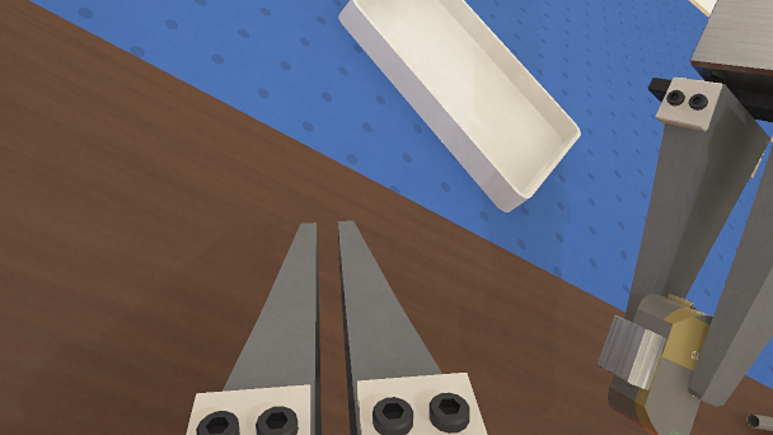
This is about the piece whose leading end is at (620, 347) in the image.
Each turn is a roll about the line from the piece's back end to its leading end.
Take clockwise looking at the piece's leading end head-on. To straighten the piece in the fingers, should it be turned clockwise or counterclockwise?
Clockwise
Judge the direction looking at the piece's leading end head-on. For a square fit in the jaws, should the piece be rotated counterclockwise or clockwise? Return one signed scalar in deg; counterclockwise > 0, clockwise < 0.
-4
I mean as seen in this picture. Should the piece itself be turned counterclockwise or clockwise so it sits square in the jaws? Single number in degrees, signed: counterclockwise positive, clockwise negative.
-4
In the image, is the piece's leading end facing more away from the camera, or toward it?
Toward
